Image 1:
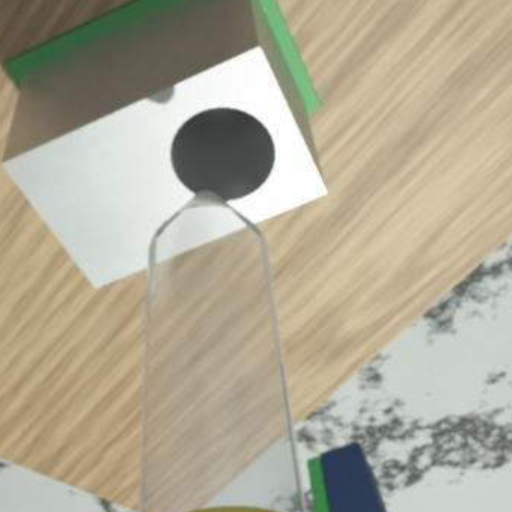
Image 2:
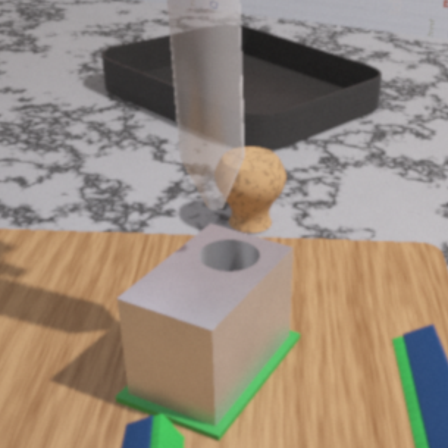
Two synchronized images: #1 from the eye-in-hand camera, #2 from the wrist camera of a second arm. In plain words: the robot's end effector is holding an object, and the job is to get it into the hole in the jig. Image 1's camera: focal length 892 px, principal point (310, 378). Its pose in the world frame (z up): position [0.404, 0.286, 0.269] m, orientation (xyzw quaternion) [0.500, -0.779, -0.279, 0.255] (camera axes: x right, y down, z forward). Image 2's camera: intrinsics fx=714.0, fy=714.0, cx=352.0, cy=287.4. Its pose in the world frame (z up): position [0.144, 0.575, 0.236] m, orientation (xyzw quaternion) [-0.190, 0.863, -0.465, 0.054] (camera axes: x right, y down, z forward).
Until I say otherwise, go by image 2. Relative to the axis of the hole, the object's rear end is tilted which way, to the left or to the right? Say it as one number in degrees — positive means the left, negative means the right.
1
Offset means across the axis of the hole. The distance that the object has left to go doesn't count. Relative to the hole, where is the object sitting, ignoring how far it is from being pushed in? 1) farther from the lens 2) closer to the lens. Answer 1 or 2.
2
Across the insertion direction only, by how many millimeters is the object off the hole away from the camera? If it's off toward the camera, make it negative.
-1 mm
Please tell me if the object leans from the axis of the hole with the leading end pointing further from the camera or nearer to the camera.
nearer
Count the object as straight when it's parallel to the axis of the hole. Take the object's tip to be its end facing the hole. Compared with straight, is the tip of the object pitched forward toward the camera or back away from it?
The tip is pitched forward toward the camera.
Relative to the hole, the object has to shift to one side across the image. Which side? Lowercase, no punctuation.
right
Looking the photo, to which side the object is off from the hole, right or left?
Left
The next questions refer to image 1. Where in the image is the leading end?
(206, 202)
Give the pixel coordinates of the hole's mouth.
(223, 156)
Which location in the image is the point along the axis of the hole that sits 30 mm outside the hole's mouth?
(229, 219)
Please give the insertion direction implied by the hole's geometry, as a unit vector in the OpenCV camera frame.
[-0.12, -0.69, 0.71]
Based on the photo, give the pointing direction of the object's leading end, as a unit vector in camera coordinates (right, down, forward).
[-0.11, -0.66, 0.74]
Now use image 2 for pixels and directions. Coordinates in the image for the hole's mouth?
(229, 254)
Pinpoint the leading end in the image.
(215, 206)
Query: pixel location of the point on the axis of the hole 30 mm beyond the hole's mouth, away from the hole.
(228, 197)
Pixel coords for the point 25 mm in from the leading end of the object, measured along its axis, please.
(212, 153)
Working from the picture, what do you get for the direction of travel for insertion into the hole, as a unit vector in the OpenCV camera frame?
[-0.08, 0.82, 0.56]
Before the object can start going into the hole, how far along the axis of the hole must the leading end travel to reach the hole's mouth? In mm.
26 mm
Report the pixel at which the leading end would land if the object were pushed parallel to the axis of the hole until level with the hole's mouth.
(216, 256)
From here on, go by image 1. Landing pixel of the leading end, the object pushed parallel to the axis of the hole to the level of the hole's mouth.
(202, 148)
